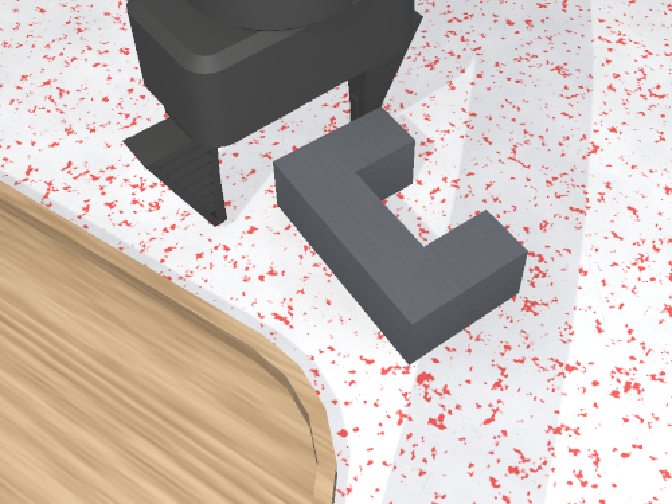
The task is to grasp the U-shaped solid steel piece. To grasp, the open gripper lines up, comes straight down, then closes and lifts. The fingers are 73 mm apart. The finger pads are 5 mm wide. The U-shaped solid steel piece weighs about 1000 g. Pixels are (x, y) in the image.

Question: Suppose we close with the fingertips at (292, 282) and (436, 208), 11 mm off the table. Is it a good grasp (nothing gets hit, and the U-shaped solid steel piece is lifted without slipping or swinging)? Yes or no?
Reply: Yes
